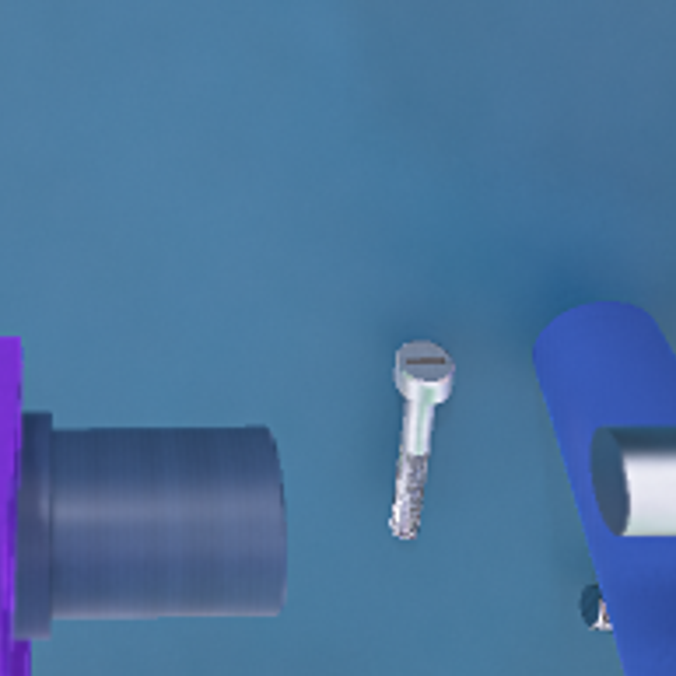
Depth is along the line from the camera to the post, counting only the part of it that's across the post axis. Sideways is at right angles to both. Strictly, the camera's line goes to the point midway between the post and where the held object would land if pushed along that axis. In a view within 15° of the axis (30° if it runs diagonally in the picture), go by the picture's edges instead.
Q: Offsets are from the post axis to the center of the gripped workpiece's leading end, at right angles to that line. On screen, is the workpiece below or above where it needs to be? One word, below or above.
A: below
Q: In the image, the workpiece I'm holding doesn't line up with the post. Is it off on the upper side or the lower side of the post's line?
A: lower
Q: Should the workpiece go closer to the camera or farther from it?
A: Closer
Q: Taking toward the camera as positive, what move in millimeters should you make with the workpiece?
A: 3.0 mm
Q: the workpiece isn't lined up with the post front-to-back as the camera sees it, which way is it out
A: back, away from the camera
